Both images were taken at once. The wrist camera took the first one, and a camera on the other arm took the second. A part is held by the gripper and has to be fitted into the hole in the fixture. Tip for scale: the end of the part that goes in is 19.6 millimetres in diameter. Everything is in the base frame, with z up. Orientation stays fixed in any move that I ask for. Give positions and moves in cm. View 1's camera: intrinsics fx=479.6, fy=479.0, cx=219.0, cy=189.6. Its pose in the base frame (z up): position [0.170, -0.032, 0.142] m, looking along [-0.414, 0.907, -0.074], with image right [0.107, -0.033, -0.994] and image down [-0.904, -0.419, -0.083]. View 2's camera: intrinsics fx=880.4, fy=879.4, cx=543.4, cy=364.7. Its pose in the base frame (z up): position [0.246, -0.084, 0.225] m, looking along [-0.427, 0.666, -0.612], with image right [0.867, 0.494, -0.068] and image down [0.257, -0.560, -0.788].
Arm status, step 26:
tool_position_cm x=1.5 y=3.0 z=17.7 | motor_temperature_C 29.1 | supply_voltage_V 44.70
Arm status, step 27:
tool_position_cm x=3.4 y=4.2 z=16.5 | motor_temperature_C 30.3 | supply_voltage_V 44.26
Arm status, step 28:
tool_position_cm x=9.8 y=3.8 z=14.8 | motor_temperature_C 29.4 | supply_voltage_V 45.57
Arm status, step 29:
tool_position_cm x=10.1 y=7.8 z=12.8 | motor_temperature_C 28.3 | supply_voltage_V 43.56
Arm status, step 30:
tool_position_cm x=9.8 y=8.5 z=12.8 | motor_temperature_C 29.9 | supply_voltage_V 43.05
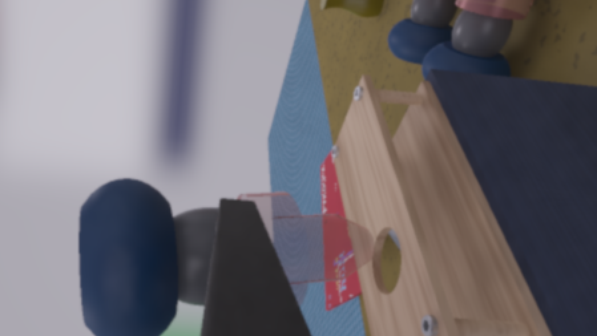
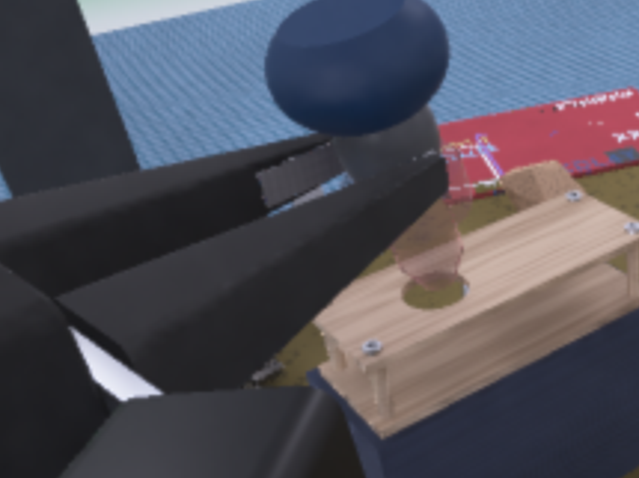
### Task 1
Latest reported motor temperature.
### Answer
29.9 C

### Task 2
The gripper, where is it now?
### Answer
x=9.8 y=8.5 z=12.8
